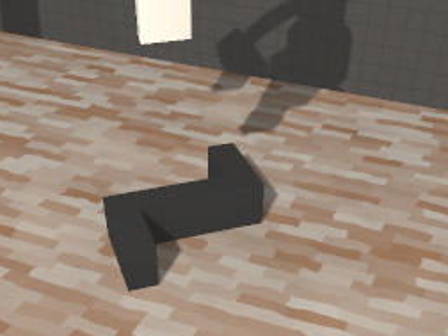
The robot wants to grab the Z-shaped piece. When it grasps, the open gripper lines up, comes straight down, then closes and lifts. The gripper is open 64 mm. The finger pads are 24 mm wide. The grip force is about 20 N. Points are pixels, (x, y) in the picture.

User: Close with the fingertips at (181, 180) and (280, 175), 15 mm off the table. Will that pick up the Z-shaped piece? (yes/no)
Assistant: yes
